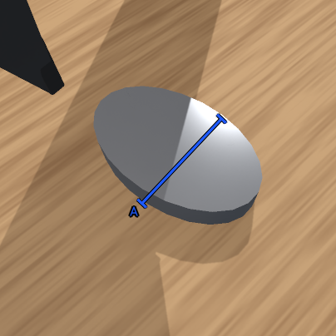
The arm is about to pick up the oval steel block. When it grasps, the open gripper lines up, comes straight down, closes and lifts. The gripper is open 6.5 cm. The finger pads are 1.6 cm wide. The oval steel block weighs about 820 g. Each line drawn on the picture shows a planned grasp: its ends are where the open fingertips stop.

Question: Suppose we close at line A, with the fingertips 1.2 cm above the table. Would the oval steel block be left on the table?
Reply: No.
